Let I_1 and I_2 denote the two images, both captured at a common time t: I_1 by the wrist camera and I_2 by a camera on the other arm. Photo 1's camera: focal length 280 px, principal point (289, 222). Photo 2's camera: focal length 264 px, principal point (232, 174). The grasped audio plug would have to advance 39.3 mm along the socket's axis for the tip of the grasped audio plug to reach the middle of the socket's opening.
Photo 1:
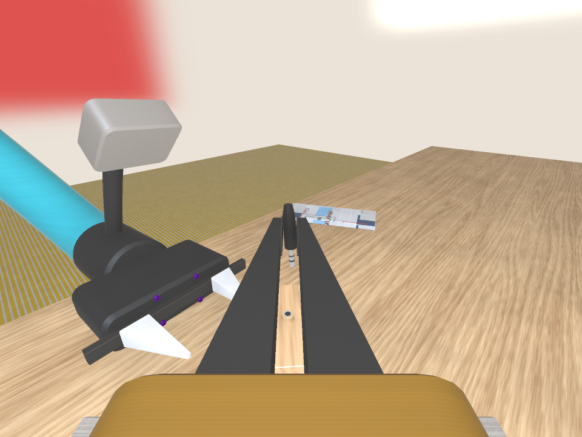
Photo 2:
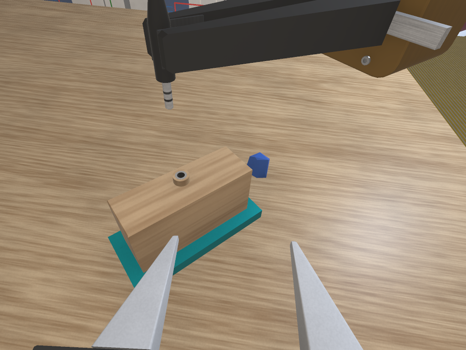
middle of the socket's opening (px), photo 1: (287, 313)
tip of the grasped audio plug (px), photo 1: (292, 266)
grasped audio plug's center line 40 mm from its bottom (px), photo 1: (288, 207)
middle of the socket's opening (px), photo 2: (180, 175)
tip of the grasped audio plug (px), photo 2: (169, 108)
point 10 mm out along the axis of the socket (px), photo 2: (179, 161)
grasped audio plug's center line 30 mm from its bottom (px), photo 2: (160, 35)
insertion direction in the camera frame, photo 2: [-0.05, 0.69, 0.72]
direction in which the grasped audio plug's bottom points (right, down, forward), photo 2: [-0.07, 0.66, 0.75]
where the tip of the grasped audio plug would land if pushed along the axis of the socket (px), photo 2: (178, 171)
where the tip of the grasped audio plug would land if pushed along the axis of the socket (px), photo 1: (292, 313)
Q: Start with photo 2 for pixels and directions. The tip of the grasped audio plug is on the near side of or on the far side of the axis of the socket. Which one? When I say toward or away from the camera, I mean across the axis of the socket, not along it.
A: far side
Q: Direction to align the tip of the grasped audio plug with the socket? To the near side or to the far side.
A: near side
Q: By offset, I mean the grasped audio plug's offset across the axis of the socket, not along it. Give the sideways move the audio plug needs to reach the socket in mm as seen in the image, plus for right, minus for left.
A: +1.1 mm
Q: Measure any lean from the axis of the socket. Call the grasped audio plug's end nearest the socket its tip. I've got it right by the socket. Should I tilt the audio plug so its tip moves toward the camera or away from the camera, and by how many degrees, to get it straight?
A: Tip toward the camera, 3°
